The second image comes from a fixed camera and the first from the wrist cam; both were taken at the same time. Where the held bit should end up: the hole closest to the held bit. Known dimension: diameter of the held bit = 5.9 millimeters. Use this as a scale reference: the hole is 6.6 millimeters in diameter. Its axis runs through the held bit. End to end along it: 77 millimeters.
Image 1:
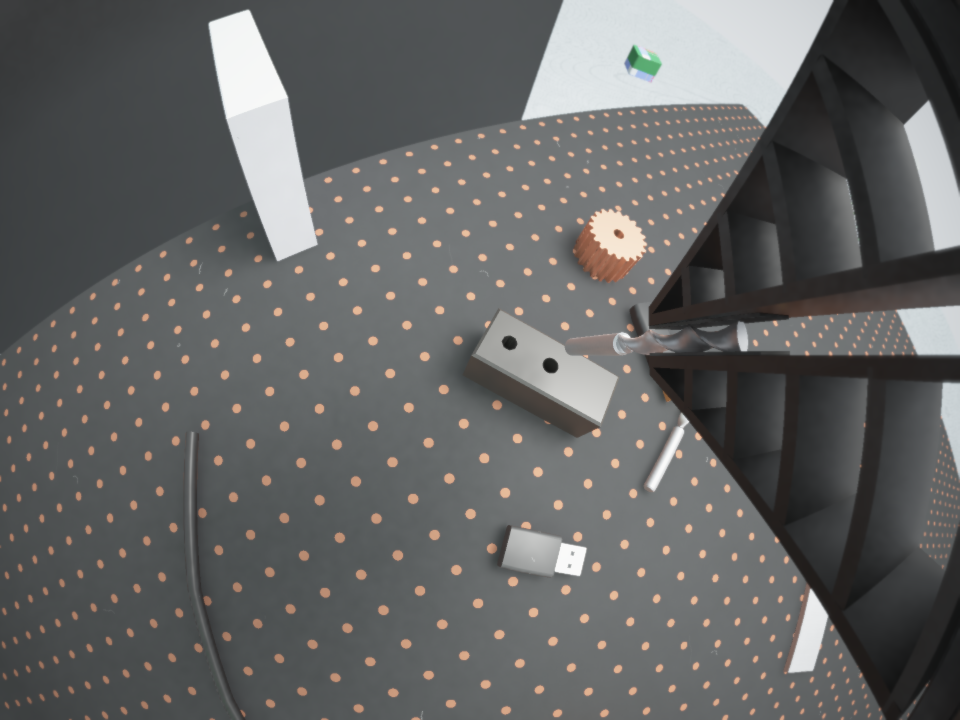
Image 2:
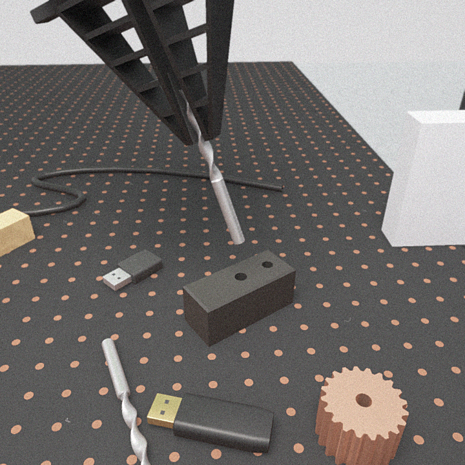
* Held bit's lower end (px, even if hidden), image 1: (572, 347)
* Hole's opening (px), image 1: (550, 365)
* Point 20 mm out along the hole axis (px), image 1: (570, 345)
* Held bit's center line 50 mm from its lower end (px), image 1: (656, 341)
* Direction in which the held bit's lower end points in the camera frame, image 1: [-0.18, 0.00, 0.98]
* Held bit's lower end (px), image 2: (239, 242)
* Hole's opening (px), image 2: (240, 276)
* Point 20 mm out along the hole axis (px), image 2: (241, 245)
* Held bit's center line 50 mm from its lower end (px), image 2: (205, 148)
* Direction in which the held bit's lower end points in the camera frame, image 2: [0.32, 0.87, 0.37]
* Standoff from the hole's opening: 21.3 mm
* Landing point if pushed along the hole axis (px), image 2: (239, 276)
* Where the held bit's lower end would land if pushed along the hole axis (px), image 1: (550, 368)

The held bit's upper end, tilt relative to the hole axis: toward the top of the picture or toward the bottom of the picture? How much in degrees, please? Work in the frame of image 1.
Down, 21 degrees

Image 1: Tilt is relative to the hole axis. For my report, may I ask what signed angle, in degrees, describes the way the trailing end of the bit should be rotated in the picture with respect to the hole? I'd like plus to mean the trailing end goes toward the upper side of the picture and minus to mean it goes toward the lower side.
+21°

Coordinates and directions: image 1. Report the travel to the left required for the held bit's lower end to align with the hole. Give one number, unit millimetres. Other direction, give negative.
0.1

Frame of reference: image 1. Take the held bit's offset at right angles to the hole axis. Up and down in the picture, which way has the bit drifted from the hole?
Down

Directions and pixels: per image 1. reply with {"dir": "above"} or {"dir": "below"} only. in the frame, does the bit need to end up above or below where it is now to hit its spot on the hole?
{"dir": "above"}
